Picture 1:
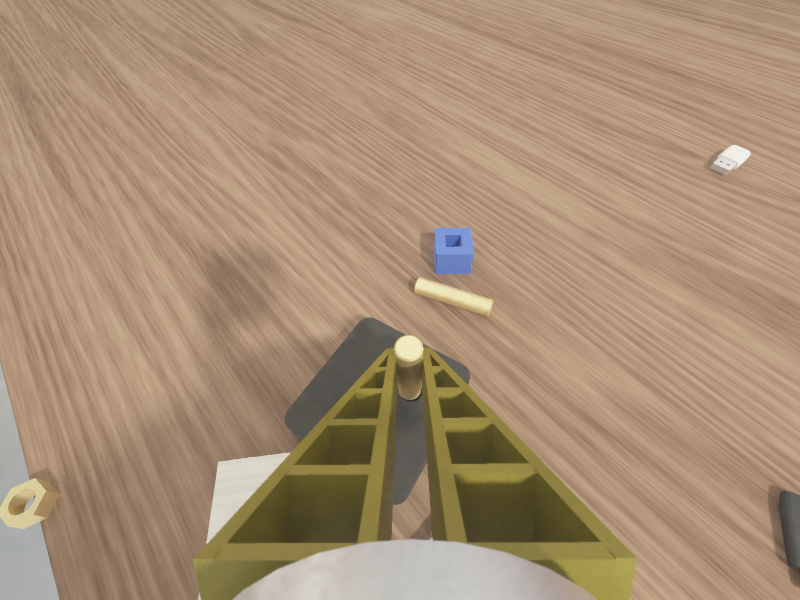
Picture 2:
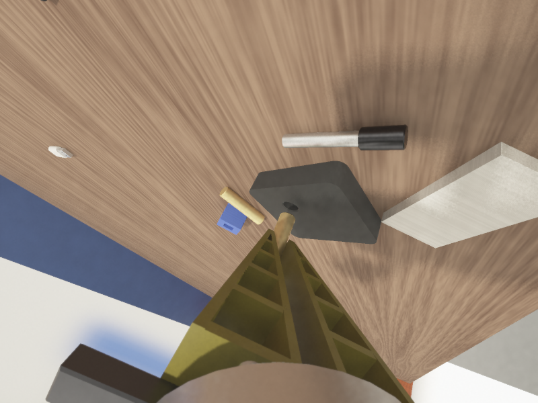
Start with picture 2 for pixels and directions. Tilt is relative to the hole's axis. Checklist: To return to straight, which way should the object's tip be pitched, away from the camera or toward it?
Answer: The tip should be pitched 5° toward the camera.
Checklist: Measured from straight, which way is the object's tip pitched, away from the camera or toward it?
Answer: The tip is pitched 5° away from the camera.
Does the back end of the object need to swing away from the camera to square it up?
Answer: Yes
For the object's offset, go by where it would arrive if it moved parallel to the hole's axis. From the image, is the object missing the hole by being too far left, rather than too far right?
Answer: No
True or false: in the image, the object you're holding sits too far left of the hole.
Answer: False
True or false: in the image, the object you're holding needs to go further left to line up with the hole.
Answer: True
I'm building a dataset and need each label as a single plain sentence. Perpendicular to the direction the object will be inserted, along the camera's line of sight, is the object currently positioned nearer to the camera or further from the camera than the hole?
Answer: It is positioned nearer to the camera.
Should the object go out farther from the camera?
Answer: Yes
